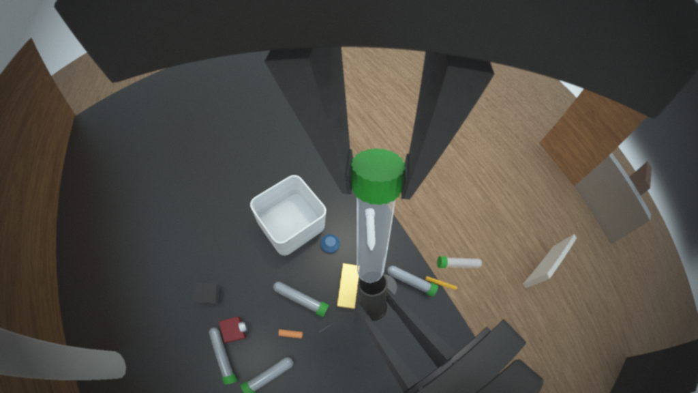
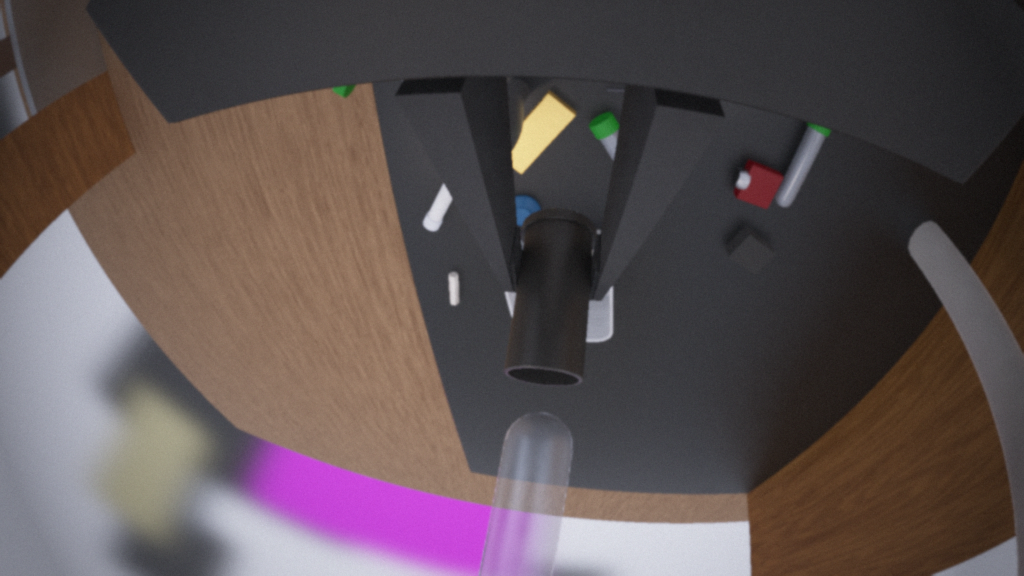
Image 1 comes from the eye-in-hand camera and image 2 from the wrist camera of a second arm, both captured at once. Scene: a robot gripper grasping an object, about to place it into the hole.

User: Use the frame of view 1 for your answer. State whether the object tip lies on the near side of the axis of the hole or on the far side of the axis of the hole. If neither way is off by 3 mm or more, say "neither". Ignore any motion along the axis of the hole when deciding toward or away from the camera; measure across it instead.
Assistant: neither
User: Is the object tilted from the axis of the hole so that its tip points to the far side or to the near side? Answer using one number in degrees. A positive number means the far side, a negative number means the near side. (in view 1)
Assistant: 3
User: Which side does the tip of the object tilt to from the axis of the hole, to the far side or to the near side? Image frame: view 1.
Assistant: Far side
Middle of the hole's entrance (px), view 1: [372, 282]
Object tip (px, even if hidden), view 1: [369, 275]
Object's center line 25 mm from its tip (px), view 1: [371, 259]
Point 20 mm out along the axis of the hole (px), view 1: [372, 270]
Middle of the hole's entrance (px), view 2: [543, 377]
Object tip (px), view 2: [543, 413]
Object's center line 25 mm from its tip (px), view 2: [530, 493]
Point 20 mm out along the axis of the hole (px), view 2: [534, 441]
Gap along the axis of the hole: 11.0 mm
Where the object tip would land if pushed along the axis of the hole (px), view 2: [547, 379]
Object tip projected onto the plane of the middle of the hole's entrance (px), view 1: [370, 282]
